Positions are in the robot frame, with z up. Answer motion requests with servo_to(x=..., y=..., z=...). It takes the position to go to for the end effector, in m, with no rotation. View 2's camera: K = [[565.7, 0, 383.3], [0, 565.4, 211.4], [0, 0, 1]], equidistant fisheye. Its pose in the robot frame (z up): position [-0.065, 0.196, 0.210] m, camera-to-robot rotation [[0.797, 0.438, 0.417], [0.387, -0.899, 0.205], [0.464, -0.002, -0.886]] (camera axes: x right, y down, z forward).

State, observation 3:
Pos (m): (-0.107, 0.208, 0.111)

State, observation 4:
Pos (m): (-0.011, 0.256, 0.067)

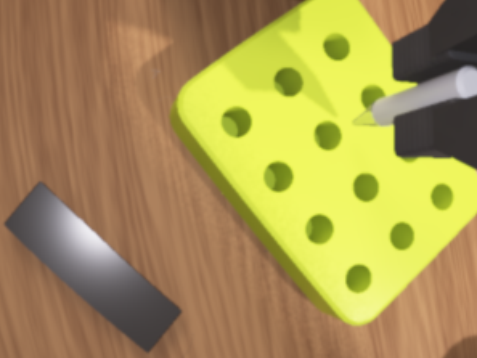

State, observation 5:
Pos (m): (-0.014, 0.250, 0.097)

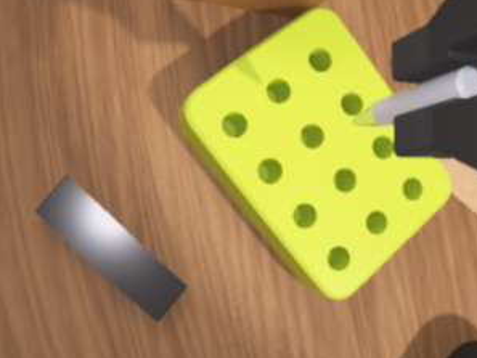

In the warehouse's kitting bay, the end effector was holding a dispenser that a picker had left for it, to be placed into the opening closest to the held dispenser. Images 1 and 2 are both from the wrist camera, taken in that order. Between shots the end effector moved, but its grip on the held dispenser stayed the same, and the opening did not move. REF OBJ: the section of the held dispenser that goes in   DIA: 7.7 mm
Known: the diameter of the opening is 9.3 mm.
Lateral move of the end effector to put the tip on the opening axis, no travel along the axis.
servo_to(x=-0.014, y=0.251, z=0.097)
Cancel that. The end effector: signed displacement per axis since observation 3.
(0.093, 0.042, -0.014)
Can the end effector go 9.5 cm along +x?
servo_to(x=0.081, y=0.250, z=0.097)
